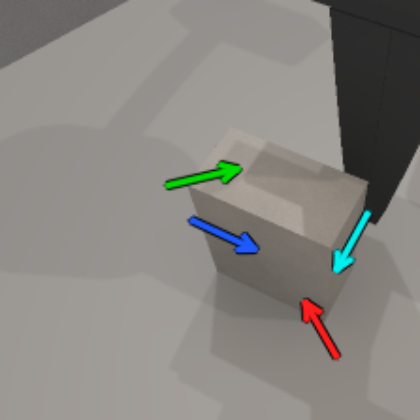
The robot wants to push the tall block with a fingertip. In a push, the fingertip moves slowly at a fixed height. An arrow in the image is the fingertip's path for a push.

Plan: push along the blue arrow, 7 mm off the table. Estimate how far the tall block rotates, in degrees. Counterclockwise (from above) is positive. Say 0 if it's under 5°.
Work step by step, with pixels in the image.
The push goes from (192, 220) to (254, 249).
In the image, it goes mostly right.
The center of mass is at (281, 233). Projected to the push's height, it's at (284, 262).
The push's line passes through the center of mass.
Pushing right, through the center of mass, slides it with almost no turn.
Answer: 0
